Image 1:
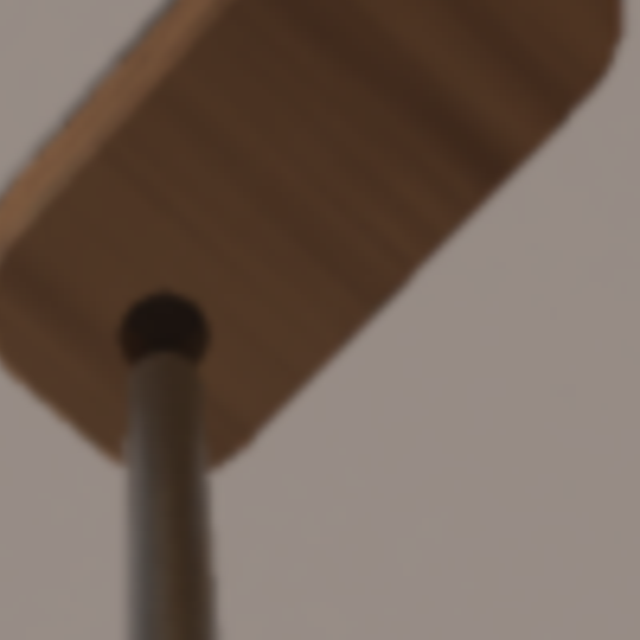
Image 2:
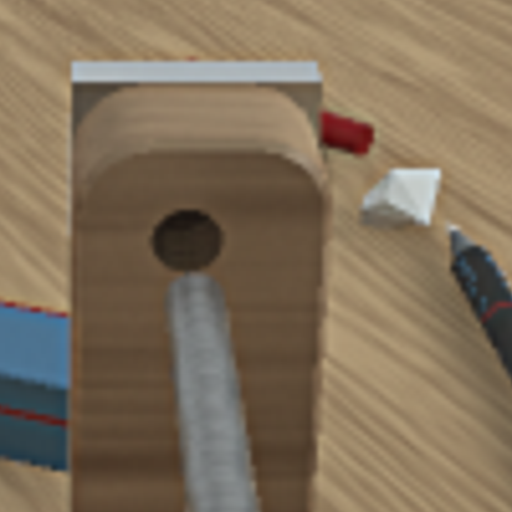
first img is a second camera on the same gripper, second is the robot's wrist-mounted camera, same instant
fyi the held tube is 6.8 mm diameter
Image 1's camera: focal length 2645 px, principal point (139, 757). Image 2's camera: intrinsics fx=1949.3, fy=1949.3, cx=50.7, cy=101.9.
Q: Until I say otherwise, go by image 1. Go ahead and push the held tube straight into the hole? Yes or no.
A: Yes. It's lined up and straight, so slide it straight in.
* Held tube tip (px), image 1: (165, 389)
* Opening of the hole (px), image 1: (164, 336)
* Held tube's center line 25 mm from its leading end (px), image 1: (168, 491)
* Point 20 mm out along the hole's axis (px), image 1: (166, 408)
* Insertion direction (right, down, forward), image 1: [0.00, -0.45, 0.89]
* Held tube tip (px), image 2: (194, 299)
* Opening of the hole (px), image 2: (187, 241)
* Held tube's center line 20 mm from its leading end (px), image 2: (207, 396)
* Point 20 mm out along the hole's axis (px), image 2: (199, 327)
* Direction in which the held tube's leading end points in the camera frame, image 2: [0.00, -0.40, 0.91]
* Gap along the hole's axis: 14 mm
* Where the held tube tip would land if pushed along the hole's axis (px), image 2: (186, 239)
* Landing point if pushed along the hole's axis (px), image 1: (164, 338)
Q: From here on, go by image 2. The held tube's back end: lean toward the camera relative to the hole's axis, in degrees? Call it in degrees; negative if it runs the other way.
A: 0
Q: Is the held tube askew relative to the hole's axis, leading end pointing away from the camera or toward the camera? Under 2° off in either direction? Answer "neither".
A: neither
